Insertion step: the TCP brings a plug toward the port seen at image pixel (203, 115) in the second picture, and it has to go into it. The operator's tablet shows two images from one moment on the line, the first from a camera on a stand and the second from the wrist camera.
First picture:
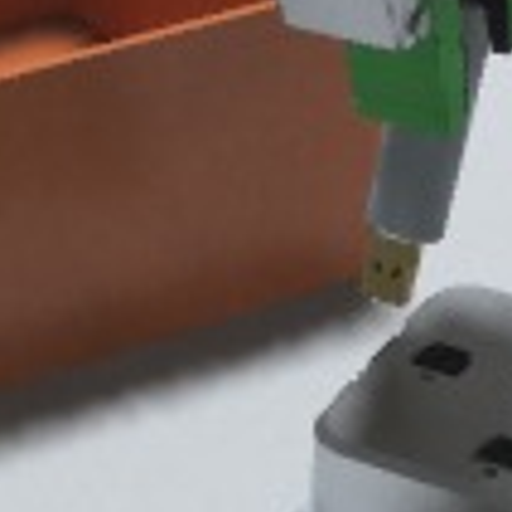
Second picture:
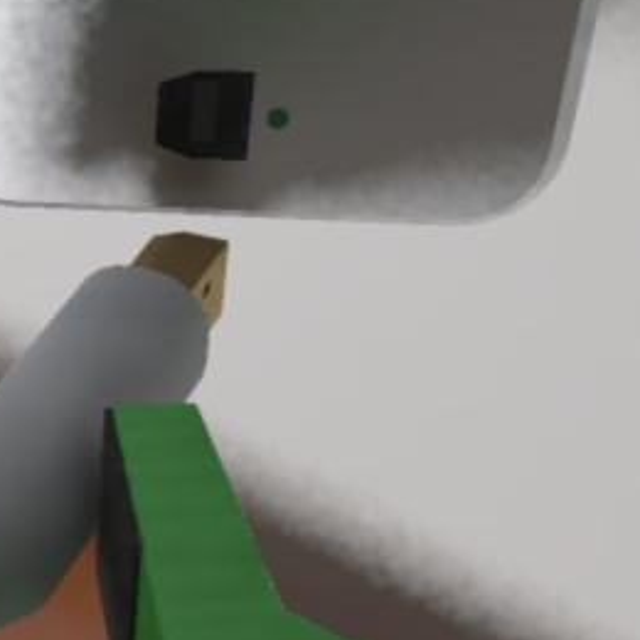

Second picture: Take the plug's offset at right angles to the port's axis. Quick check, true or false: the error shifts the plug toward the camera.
False
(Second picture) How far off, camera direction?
11 mm too far from the camera.
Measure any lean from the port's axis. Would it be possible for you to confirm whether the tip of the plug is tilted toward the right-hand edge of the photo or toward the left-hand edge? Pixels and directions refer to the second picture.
It is tilted toward the right-hand edge.
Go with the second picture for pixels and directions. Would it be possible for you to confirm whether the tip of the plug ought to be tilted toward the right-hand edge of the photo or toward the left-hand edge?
It ought to be tilted toward the left-hand edge.
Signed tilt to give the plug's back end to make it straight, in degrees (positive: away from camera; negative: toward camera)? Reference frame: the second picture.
+2°
